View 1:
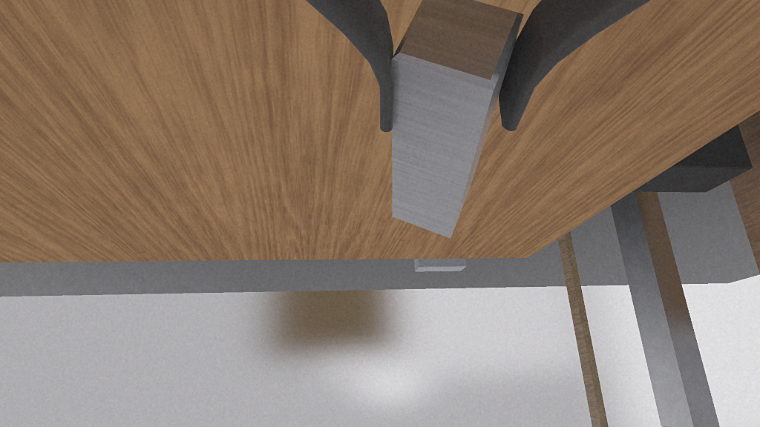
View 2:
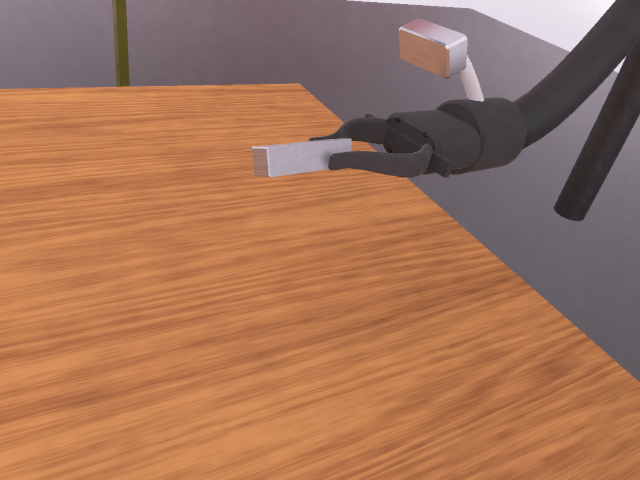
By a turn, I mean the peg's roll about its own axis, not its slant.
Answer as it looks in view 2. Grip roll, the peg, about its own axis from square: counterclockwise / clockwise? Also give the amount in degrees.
23° counterclockwise
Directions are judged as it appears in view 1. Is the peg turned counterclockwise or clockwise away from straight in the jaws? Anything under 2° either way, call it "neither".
Clockwise
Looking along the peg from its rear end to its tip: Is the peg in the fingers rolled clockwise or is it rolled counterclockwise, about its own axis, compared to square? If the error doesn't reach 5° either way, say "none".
Clockwise
